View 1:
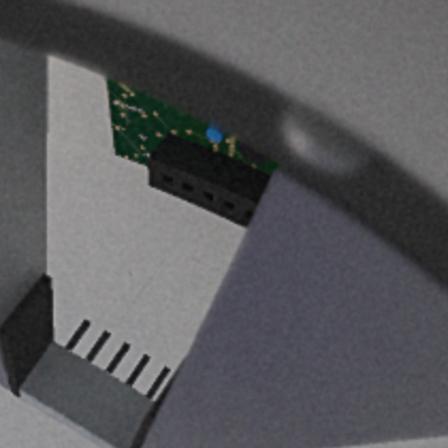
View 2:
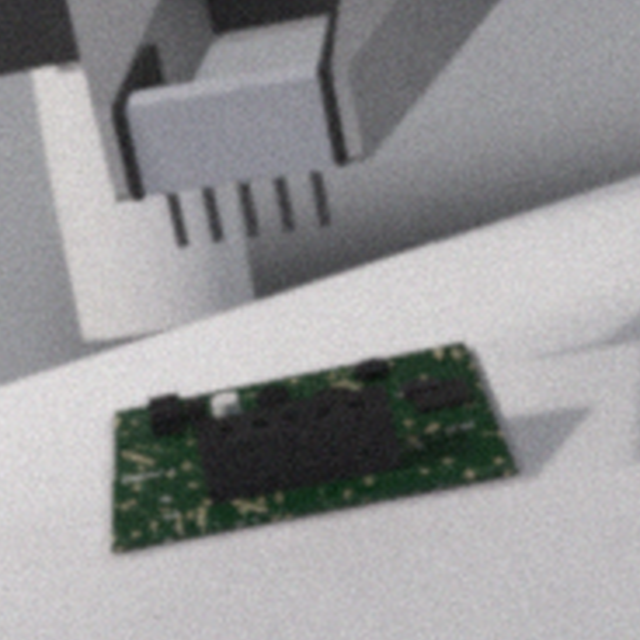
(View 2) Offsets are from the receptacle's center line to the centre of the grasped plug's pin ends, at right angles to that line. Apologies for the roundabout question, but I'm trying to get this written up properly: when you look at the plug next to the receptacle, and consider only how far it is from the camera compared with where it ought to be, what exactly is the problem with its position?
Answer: It's too close to the camera
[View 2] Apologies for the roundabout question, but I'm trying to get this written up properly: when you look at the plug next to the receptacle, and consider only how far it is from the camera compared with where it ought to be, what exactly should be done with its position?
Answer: Move it farther from the camera
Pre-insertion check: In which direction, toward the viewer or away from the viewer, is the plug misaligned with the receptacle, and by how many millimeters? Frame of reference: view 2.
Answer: Toward the viewer, 14.5 mm
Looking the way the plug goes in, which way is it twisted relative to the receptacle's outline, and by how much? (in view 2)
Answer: Clockwise, 9°
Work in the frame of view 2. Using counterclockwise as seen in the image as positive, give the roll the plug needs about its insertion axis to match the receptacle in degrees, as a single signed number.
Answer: 9
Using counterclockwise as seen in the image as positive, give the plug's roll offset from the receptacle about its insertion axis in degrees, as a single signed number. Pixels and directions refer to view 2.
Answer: -9
